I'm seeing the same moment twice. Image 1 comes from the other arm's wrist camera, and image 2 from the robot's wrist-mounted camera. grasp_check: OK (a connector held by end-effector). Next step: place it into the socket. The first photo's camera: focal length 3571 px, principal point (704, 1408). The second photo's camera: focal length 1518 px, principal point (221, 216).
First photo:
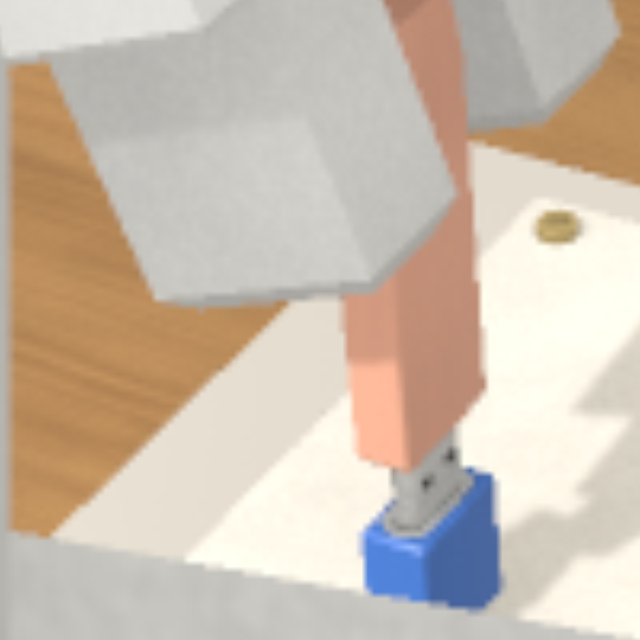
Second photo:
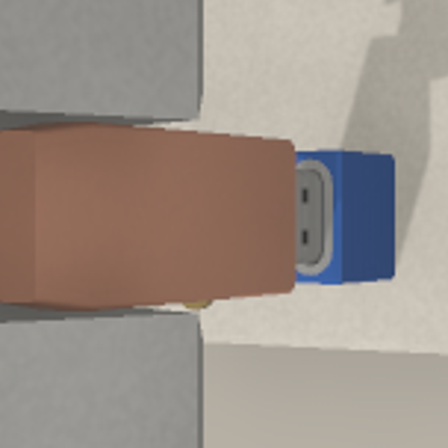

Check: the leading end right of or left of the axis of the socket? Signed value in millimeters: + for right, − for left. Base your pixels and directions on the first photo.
0.1
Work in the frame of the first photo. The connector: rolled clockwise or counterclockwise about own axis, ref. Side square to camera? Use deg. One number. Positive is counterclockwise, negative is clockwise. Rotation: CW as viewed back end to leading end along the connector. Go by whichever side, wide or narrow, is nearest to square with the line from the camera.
-33
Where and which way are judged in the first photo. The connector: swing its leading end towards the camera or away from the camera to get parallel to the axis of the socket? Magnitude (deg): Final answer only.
0 deg
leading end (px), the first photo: (428, 499)
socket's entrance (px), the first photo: (427, 501)
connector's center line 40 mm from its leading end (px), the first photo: (389, 38)
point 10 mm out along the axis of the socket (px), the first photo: (418, 395)
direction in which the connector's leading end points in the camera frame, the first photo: [0.01, 0.65, 0.76]
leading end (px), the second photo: (309, 216)
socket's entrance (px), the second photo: (309, 217)
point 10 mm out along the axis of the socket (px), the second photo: (254, 217)
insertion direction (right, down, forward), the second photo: [0.51, 0.00, 0.86]
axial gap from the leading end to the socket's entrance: 0.1 mm
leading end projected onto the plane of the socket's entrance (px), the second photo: (310, 216)
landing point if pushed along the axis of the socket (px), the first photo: (428, 501)
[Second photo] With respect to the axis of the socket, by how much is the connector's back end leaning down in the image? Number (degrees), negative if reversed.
0
